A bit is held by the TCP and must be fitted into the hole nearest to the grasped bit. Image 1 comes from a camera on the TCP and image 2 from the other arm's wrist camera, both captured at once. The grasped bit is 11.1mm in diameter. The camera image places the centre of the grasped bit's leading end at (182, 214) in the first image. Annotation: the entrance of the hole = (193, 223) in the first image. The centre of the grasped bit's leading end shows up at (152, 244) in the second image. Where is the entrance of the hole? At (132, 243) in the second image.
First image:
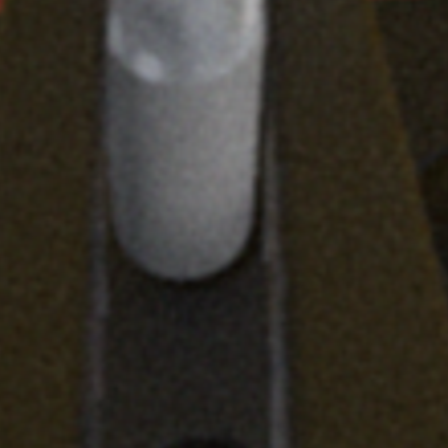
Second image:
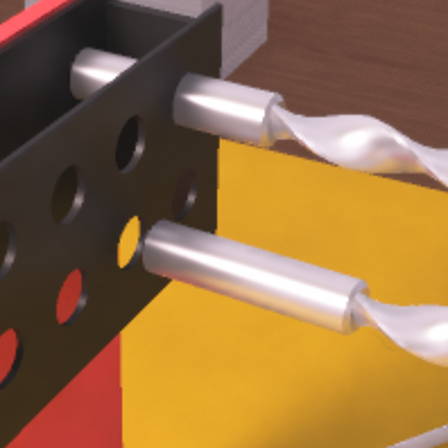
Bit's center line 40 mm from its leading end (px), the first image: (181, 36)
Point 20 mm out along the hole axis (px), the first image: (179, 138)
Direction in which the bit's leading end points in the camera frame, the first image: [0.00, 0.49, 0.87]
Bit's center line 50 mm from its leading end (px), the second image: (375, 314)
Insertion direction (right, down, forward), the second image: [-0.89, -0.29, 0.36]
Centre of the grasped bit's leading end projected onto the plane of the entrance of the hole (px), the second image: (133, 238)
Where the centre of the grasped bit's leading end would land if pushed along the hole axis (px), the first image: (185, 231)
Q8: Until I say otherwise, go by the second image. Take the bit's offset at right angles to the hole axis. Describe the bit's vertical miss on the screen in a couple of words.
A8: Too far up
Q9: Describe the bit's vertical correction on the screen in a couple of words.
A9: Move it down
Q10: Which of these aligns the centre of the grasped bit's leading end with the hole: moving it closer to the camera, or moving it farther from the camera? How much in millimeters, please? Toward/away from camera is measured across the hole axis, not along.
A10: Closer, 0.2 mm
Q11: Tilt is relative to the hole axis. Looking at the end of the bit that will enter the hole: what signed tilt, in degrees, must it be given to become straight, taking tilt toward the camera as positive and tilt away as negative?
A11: 3.4°
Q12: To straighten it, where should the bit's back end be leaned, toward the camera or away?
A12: It should be leaned away from the camera.
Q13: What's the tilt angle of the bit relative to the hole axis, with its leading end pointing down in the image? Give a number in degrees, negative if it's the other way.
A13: -0.7
